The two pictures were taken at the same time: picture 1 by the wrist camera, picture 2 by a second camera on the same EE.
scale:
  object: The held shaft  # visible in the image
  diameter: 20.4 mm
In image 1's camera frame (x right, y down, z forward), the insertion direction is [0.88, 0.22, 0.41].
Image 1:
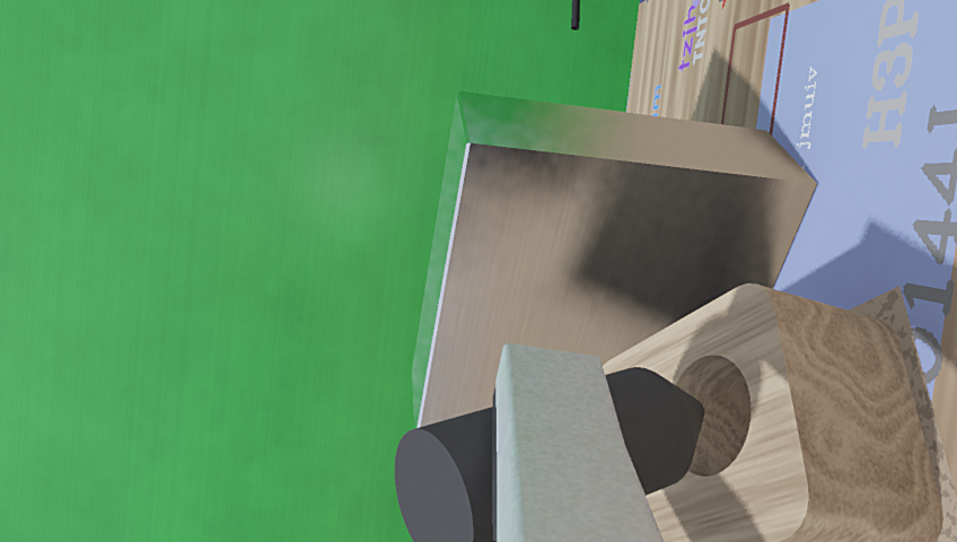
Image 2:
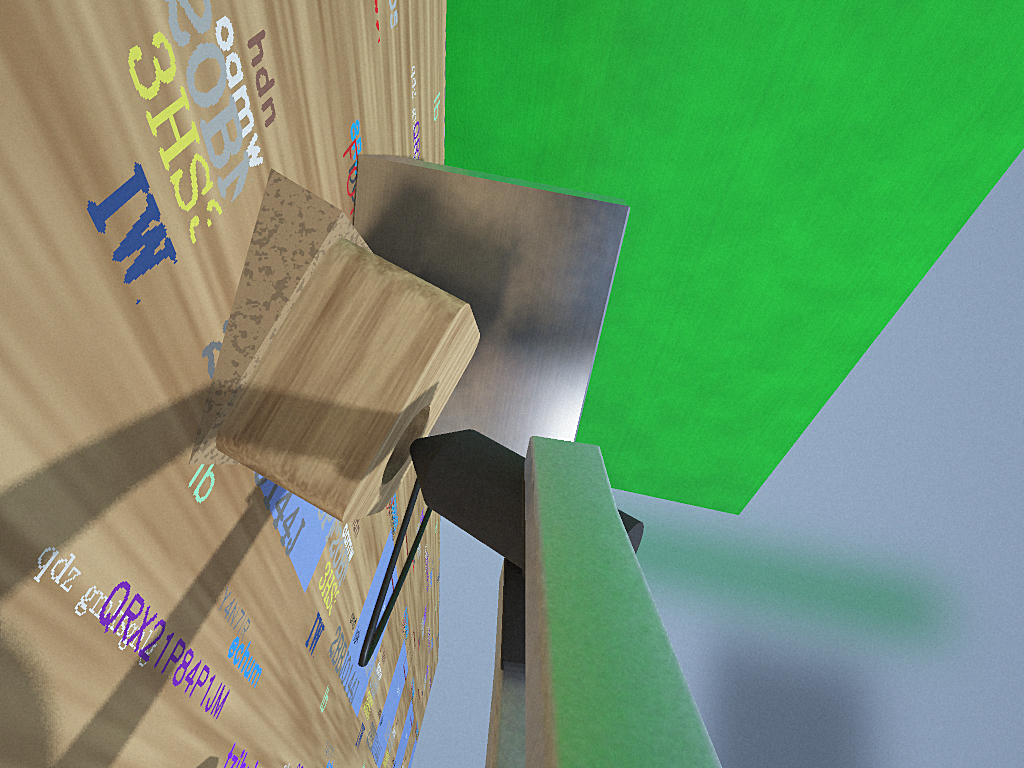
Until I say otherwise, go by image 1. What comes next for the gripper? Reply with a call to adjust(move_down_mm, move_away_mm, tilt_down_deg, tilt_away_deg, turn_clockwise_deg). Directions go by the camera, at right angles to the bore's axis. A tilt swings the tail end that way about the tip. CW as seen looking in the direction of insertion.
adjust(0.4, -1.0, -21, 10, 0)
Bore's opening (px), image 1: x=706, y=414
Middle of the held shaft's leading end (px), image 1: x=695, y=409
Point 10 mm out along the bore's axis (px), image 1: x=661, y=406
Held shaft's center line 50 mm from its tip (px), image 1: x=462, y=490
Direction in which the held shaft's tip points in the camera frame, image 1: [0.81, -0.14, 0.57]
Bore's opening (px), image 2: x=406, y=444
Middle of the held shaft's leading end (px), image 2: x=415, y=446
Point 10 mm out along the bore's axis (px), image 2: x=443, y=465
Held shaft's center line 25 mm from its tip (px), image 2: x=497, y=495
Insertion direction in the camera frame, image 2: [-0.88, -0.47, 0.09]
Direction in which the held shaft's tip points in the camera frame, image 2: [-0.80, -0.39, 0.46]
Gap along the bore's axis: 1.9 mm
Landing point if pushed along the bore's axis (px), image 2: x=408, y=442
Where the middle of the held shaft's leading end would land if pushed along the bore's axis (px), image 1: x=703, y=411
